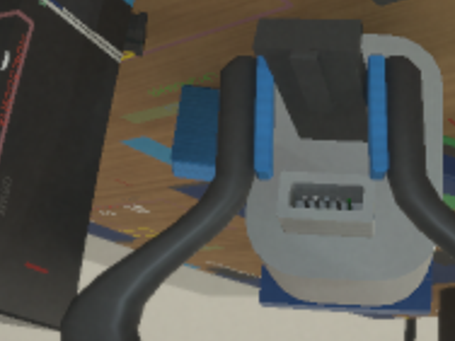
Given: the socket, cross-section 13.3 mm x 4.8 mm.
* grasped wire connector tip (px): (338, 129)
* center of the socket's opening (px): (326, 196)
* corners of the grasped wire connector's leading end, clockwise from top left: (303, 116), (378, 119), (375, 143), (299, 139)
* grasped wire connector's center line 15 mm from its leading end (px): (323, 85)
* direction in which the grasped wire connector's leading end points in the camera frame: [0.17, 0.56, 0.81]
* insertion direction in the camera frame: [0.06, 0.50, 0.87]
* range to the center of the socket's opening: 13.6 cm
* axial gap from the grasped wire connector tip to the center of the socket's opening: 13 mm
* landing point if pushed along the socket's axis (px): (341, 155)
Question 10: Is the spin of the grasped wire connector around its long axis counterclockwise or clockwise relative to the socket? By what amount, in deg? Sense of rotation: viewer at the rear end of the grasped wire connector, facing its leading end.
3° clockwise
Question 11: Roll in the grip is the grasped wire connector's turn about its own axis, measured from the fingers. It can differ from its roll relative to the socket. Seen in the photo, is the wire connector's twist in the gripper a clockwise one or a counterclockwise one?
It's a clockwise twist.
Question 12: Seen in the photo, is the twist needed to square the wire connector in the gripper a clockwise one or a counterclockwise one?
It's a counterclockwise twist.
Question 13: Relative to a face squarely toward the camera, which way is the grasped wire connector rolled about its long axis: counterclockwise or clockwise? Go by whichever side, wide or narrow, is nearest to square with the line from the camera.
clockwise
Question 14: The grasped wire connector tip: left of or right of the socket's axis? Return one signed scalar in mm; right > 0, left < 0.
4
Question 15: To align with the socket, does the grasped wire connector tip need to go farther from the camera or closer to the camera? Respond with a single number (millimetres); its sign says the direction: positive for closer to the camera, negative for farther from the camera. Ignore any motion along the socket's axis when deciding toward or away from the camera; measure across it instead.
7
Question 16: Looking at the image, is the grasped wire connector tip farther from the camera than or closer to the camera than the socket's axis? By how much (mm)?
7 mm farther
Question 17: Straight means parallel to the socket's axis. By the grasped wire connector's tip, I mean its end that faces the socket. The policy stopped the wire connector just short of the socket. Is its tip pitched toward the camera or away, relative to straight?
Its tip is pitched toward the camera.
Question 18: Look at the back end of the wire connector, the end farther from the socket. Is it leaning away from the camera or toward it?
Away
